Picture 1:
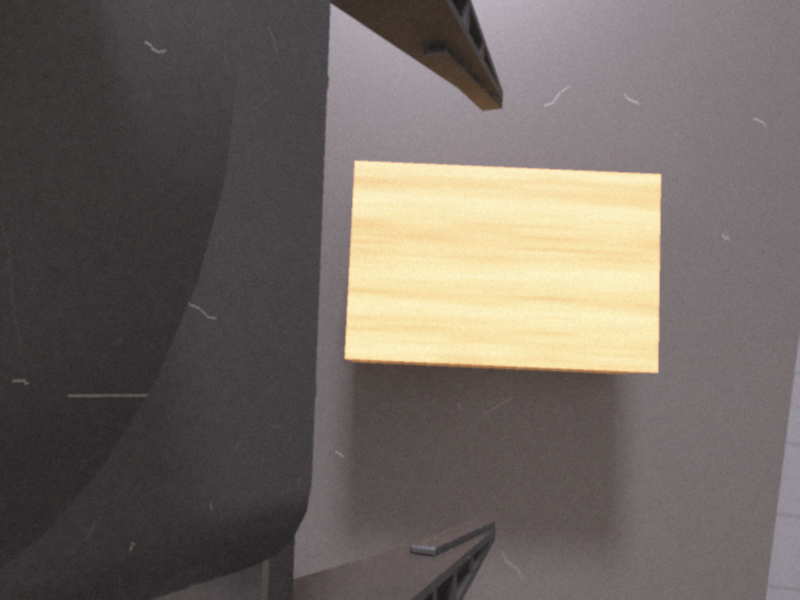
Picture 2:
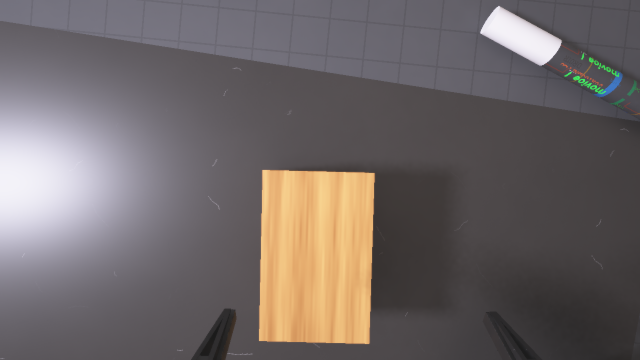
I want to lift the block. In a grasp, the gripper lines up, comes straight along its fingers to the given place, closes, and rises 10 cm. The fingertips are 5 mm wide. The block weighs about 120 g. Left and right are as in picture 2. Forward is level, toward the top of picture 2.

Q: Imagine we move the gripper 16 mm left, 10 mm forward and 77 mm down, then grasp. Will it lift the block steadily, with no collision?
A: Yes.
